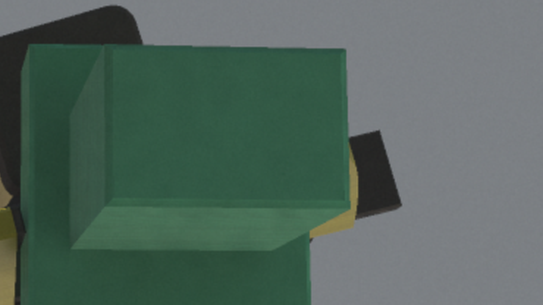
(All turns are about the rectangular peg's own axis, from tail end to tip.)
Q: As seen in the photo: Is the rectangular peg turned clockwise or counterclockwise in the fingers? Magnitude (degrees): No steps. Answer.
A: Clockwise, 14 degrees
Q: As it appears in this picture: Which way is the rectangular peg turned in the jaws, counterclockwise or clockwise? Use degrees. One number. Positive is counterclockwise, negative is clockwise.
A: -14
